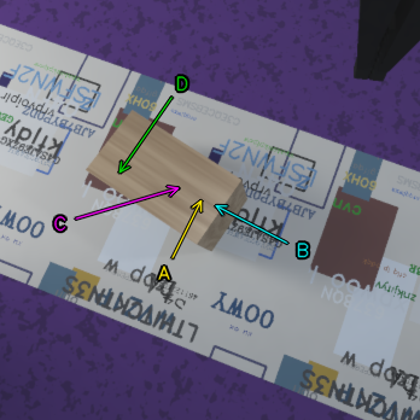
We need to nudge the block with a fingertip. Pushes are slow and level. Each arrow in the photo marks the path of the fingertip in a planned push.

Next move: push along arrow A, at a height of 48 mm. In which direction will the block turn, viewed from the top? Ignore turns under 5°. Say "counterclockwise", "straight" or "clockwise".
counterclockwise
